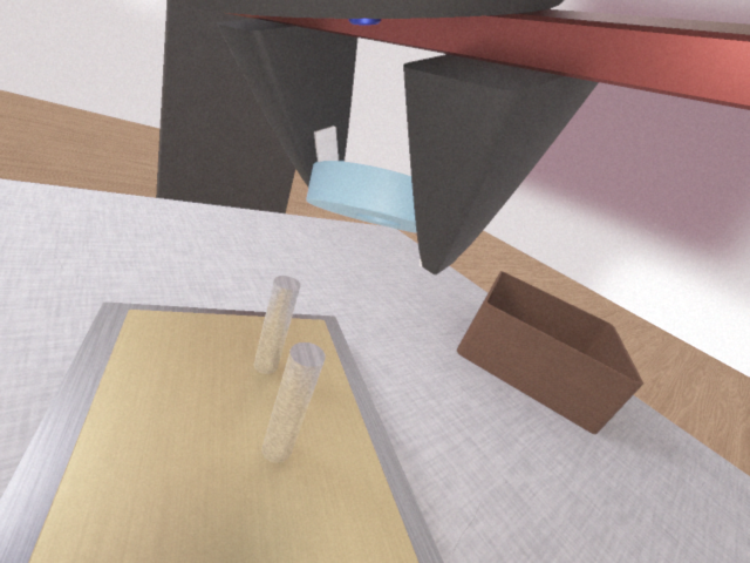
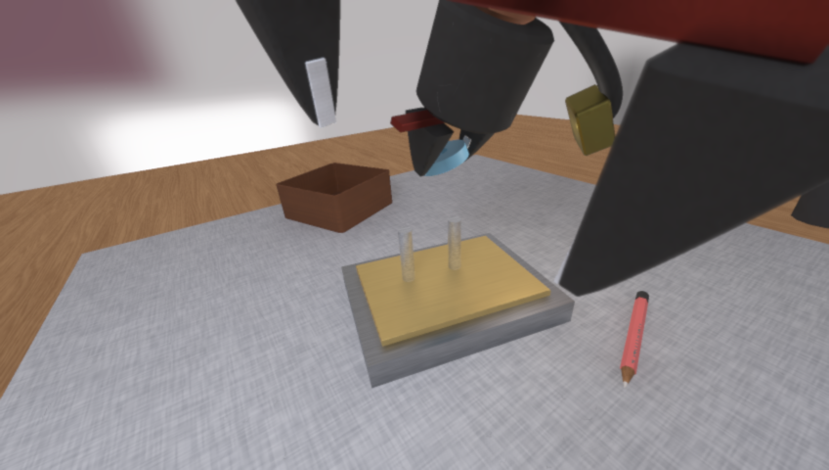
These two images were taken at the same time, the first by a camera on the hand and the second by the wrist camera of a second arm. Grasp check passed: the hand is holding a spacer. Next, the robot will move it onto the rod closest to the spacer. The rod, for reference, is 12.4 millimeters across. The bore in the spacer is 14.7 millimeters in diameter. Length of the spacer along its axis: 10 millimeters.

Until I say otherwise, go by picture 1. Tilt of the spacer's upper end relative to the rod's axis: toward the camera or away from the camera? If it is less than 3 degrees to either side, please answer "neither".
away
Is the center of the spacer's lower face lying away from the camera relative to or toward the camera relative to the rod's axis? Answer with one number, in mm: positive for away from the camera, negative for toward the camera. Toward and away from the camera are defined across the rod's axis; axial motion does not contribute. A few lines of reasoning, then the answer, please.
Picture 1: lower end at (378, 219), rod at (308, 354)
Picture 2: lower end at (443, 163), rod at (454, 219)
Let g be the gap along the axis, d the offset away from picture 1's camera, and s the offset to the right in picture 1
s ≈ 7.5 mm
In picture 1 it looks 44.9 mm out along the axis: 0.77 g + 0.64 d - 0.03 s = 44.9
In picture 2 it looks -9.2 mm across the axis (right is positive): -1.0 d + 0.01 s = -9.2
Solving: g = 50.9 mm, d = 9.3 mm
Final answer: 9.3
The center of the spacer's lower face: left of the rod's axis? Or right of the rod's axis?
right
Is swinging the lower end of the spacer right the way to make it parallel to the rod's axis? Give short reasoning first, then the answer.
Lower end at (378, 219)
10 mm back along its center line: (385, 188)
If it were straight, that would be at (389, 189)
The difference has a component of 3.2 px left
At about 3.27 px/mm, that's 3.2 / 3.27 = 1.0 mm
Its upper end leans asin(1.0 / 10) = 6° that way, so its lower end points right
Final answer: no
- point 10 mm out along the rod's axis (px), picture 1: (315, 331)
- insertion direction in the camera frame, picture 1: [-0.33, 0.85, 0.41]
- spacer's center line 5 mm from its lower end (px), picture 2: (441, 157)
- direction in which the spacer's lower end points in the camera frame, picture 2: [0.39, 0.78, 0.49]
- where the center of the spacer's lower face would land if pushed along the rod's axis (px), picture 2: (444, 216)
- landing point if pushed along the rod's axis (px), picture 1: (333, 344)
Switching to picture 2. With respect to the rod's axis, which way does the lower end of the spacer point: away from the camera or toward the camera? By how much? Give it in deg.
away, 5 degrees
